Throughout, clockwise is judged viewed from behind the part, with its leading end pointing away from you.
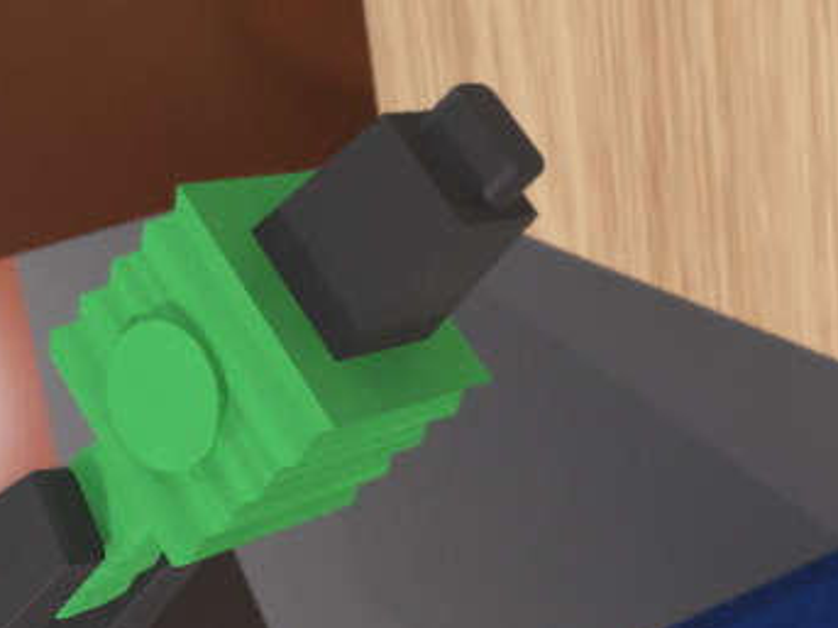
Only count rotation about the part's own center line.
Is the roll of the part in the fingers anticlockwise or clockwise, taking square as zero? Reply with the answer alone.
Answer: Clockwise
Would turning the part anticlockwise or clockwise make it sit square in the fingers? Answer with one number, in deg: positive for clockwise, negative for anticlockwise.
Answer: -8
